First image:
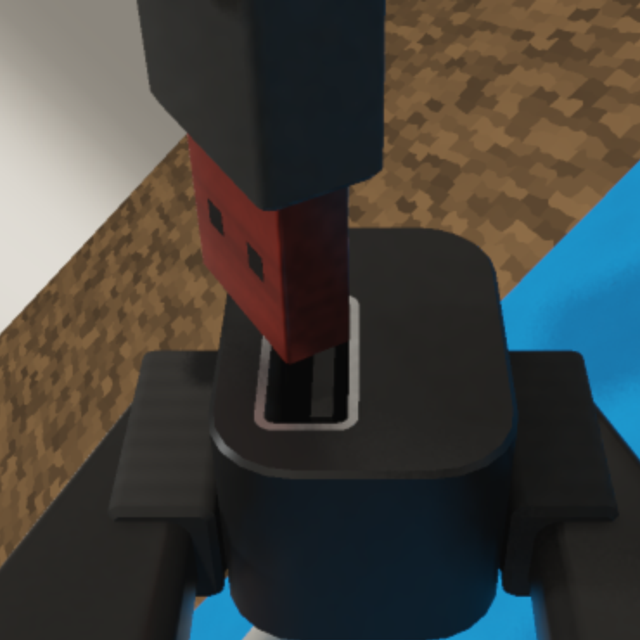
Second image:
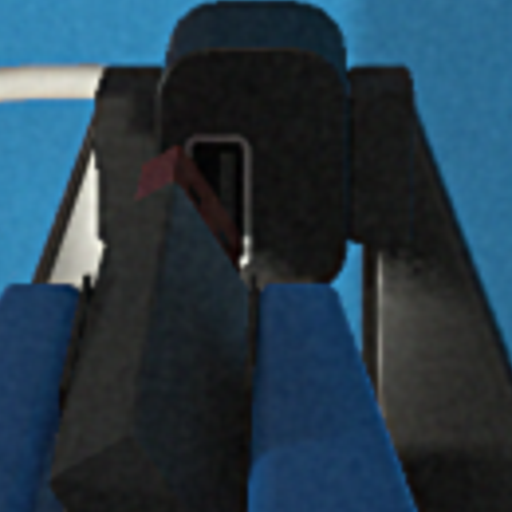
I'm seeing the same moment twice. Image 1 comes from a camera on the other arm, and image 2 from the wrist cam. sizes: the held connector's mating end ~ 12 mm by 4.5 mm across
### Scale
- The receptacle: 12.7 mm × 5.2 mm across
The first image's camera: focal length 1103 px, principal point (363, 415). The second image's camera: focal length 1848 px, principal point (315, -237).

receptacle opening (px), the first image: (309, 358)
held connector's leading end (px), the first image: (274, 301)
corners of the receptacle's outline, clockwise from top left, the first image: (275, 300), (350, 300), (348, 424), (263, 424)
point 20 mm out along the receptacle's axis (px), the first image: (297, 65)
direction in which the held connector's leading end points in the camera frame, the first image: [0.00, 0.71, 0.70]
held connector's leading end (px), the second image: (193, 202)
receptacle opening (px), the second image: (217, 201)
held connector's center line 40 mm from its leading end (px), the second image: (159, 434)
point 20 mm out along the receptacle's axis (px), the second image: (206, 291)
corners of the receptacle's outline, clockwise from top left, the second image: (191, 141), (243, 141), (244, 261), (192, 261)
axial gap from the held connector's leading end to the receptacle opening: 3.5 mm
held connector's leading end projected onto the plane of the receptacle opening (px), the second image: (195, 188)
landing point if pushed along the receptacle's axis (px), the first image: (277, 344)
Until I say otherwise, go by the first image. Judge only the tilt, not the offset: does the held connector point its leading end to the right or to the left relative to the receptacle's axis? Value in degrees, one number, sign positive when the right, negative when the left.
0
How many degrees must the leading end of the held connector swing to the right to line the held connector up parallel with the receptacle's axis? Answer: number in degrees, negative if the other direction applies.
0
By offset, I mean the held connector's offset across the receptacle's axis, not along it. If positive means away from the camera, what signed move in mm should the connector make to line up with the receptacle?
-1.6 mm
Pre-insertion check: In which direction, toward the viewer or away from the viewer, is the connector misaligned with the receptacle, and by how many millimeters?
Away from the viewer, 1.6 mm
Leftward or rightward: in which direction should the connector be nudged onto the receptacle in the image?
Rightward
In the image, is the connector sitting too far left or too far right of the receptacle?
Left
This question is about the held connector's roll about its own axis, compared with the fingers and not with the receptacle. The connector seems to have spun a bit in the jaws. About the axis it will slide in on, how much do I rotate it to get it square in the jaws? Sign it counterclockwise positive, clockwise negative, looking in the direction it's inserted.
-31°
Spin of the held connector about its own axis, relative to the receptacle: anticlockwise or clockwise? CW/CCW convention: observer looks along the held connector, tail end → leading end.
anticlockwise
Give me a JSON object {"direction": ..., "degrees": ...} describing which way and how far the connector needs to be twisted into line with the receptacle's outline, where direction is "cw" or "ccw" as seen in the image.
{"direction": "cw", "degrees": 31}
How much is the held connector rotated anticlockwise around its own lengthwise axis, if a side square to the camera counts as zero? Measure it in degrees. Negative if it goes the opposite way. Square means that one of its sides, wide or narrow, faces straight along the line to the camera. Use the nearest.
25
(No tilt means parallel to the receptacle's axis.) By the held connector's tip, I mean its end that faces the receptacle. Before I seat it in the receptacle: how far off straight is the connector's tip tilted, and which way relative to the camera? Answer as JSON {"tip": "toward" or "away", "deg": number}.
{"tip": "away", "deg": 3}
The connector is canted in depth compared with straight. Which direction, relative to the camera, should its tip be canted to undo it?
Toward the camera
